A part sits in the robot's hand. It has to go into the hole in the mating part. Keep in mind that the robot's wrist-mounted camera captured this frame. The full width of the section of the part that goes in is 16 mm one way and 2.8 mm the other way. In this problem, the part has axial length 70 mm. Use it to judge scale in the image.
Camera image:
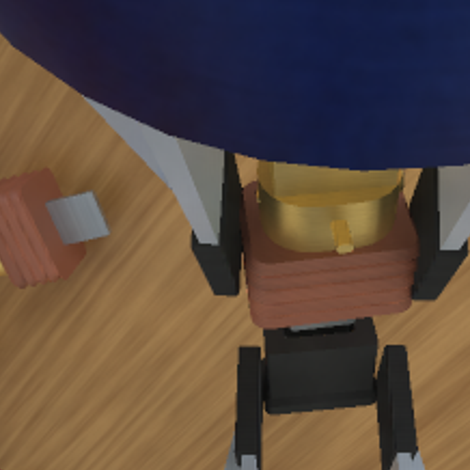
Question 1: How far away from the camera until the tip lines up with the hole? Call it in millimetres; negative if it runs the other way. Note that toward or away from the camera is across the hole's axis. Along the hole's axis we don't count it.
3.9

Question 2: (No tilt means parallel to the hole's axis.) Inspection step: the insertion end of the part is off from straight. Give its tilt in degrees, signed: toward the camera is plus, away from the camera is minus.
-4°

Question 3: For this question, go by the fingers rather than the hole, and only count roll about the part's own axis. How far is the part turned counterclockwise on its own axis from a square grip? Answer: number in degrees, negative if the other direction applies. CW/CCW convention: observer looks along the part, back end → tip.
11
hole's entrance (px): (319, 327)
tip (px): (322, 323)
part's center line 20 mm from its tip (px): (324, 266)
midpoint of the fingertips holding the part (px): (325, 248)
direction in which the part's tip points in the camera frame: [-0.01, 0.62, 0.78]
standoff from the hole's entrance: 6.1 mm
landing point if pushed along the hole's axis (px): (321, 339)
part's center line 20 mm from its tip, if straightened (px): (324, 261)
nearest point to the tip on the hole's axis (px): (319, 311)
